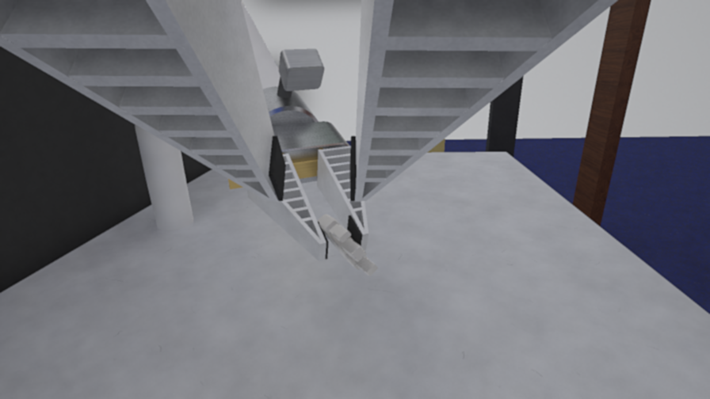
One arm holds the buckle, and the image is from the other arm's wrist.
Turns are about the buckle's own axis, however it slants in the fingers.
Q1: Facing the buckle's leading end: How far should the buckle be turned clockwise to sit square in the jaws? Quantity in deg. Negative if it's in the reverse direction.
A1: +31
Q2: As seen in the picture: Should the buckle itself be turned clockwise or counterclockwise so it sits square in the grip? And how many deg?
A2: 31° clockwise
